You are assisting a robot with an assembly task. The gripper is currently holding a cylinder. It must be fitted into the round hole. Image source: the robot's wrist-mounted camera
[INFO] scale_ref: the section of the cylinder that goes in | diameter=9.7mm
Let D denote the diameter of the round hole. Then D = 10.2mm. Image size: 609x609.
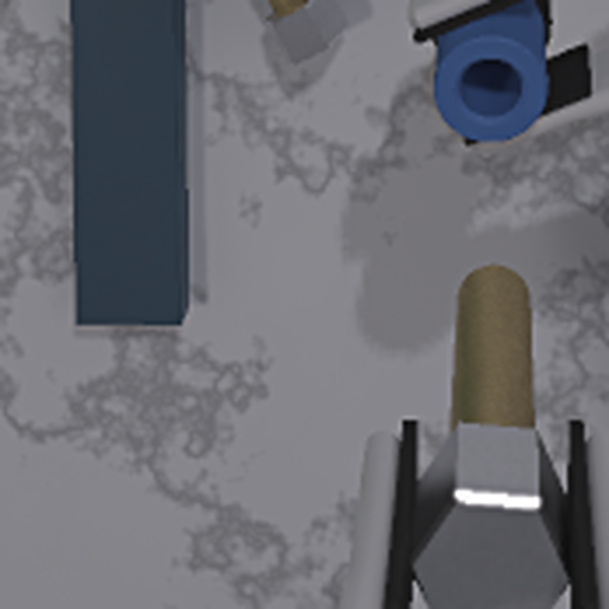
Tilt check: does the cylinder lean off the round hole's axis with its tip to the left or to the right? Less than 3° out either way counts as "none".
none
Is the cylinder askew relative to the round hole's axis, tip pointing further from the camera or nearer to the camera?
further
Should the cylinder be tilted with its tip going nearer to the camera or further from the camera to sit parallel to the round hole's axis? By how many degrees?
8° nearer
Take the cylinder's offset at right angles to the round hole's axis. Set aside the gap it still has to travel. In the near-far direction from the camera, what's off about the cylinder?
It's too far from the camera.
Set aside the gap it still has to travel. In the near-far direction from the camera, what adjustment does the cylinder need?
Move it nearer the camera.
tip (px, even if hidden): (493, 300)
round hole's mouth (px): (490, 91)
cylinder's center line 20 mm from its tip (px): (492, 410)
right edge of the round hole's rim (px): (521, 91)
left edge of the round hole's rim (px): (459, 91)
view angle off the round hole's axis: 33°
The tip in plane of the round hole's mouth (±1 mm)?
no
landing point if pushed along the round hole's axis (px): (494, 100)
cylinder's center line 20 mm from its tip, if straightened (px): (492, 434)
